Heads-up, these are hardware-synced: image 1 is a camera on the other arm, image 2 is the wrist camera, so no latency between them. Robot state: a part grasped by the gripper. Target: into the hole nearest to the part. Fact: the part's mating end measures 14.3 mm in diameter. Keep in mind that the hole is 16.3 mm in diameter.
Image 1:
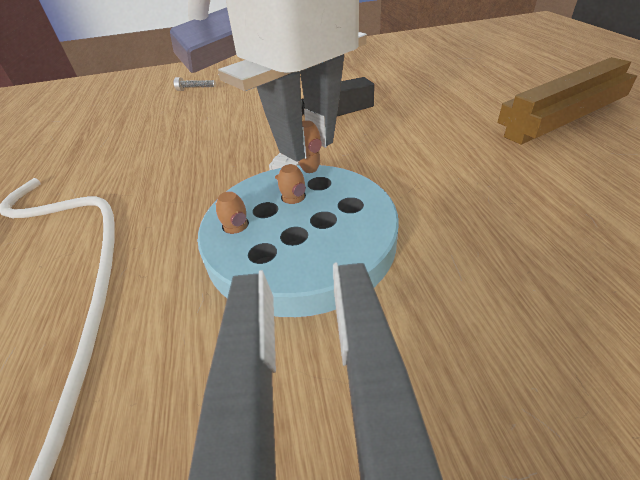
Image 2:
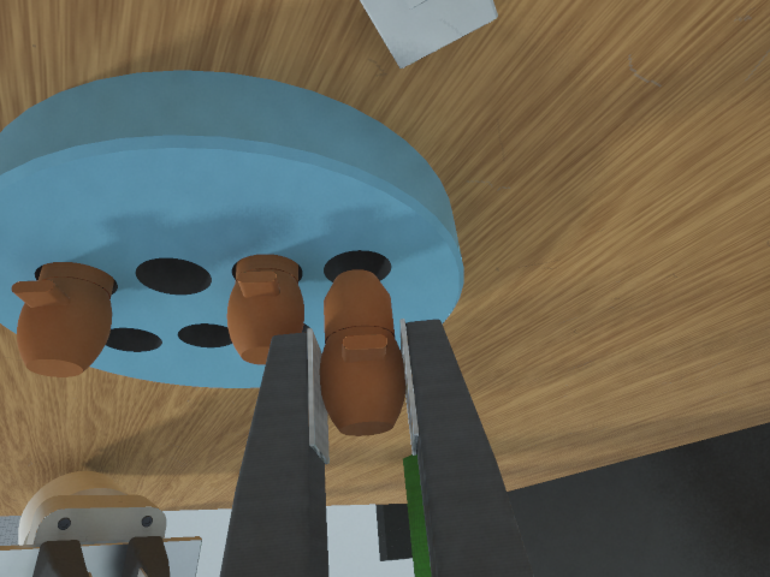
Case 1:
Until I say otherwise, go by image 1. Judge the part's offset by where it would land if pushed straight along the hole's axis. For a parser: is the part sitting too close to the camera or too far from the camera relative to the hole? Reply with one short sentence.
It is too far from the camera.

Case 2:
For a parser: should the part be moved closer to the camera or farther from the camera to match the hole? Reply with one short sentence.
It should be moved closer to the camera.

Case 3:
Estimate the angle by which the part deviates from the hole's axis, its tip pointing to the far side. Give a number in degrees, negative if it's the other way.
0

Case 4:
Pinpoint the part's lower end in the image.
x=310, y=169

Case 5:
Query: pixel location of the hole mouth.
x=319, y=183

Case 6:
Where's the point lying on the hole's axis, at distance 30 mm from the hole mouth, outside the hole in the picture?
x=315, y=143

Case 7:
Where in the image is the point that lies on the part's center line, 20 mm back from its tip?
x=307, y=142

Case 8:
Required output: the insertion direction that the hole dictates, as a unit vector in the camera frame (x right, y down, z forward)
[0.07, 0.73, 0.68]

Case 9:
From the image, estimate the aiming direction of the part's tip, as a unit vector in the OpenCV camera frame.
[0.07, 0.73, 0.68]

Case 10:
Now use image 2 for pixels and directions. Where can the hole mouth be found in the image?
x=357, y=269

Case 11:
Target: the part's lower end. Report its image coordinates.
x=355, y=281

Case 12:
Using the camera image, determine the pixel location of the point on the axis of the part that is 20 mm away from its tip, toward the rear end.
x=362, y=367

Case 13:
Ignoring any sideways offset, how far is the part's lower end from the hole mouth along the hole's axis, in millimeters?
7.9 mm

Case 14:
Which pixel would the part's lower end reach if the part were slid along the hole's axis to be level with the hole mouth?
x=353, y=251

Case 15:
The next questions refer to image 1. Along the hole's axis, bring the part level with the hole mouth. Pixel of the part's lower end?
x=311, y=179

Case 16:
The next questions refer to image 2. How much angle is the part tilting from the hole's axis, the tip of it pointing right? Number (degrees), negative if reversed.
0
